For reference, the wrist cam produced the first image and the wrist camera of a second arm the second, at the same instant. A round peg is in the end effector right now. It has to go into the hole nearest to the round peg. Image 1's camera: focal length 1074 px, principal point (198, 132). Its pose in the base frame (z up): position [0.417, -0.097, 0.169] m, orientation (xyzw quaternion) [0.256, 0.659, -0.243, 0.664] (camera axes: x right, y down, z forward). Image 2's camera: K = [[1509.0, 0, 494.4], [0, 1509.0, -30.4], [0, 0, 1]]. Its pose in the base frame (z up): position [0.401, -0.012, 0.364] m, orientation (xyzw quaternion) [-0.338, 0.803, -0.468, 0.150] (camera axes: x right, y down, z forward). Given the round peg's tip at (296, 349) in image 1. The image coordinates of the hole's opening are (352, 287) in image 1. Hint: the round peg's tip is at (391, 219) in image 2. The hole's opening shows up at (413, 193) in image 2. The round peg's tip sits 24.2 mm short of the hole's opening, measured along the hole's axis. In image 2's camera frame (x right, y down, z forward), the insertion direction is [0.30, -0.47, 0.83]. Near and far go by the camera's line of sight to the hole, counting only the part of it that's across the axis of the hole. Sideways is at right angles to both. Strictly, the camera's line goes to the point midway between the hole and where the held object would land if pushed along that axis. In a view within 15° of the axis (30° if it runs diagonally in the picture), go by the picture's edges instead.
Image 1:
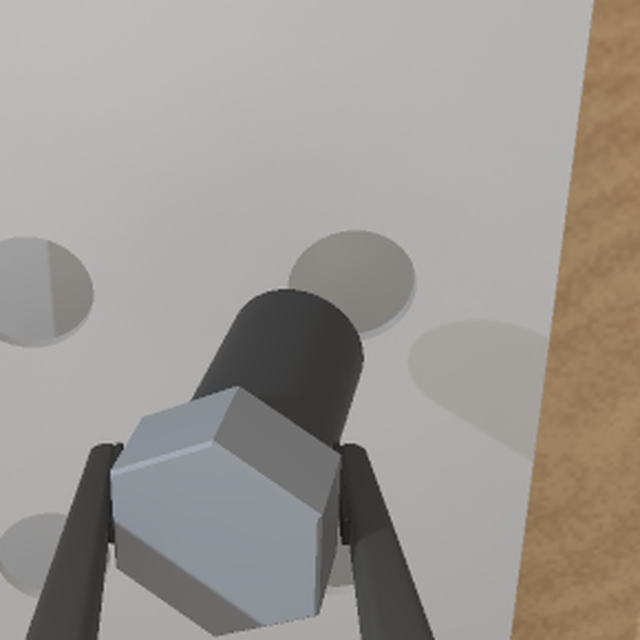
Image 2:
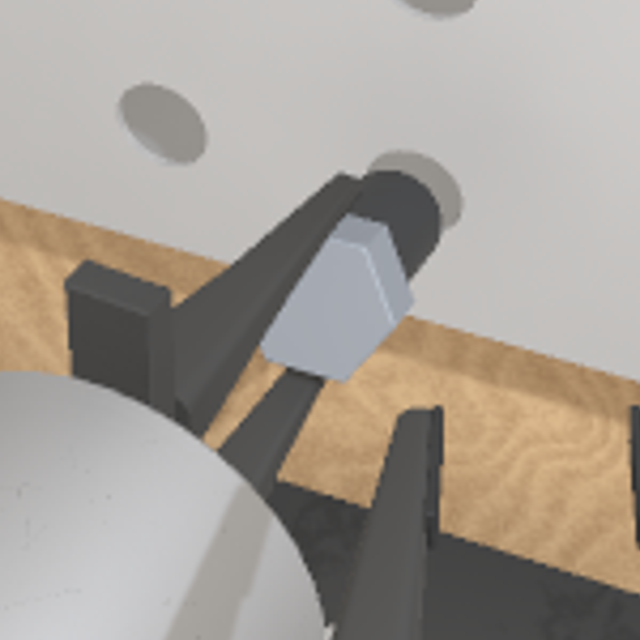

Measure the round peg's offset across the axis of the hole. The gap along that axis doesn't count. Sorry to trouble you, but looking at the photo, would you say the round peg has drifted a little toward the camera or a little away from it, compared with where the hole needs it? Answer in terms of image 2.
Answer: toward

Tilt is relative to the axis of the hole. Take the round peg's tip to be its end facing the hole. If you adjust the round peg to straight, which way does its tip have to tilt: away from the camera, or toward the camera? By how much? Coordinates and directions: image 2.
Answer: Toward the camera, 18 degrees

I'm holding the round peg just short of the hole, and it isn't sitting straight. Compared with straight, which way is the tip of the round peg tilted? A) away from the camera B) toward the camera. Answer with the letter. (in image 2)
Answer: A
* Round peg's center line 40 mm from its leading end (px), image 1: (225, 515)
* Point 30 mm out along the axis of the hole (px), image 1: (378, 386)
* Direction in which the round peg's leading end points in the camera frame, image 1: [0.31, -0.36, 0.88]
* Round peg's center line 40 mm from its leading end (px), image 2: (324, 294)
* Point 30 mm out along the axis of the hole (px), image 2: (364, 278)
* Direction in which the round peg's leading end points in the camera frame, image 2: [0.24, -0.18, 0.95]
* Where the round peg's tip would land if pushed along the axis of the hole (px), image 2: (430, 153)
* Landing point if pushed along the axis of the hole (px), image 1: (283, 272)
